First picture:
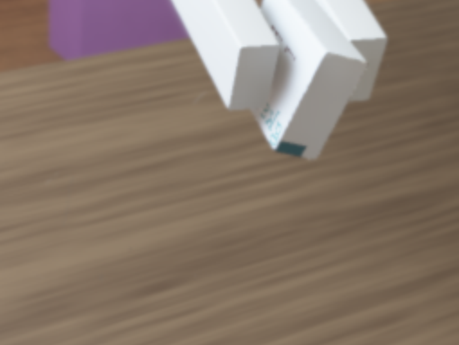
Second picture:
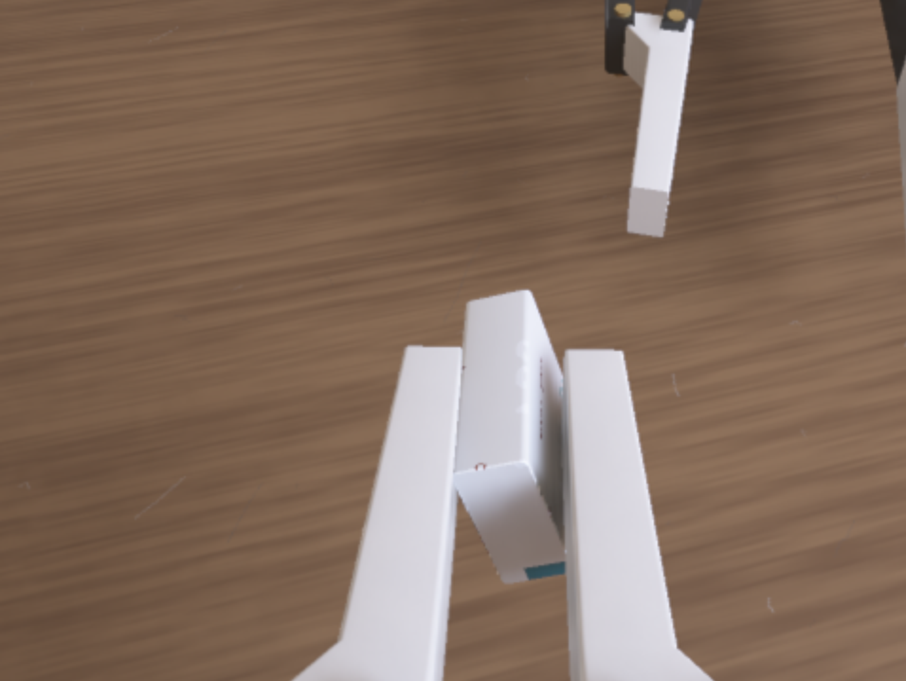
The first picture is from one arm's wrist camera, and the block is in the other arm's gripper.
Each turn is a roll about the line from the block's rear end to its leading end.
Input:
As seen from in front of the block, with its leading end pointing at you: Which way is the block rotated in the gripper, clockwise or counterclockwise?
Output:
Clockwise
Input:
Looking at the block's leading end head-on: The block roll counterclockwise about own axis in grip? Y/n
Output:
No
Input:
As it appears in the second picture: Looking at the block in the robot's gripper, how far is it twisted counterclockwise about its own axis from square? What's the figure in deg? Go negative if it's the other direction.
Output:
17.4
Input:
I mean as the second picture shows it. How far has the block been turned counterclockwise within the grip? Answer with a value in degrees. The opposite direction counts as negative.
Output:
17.4
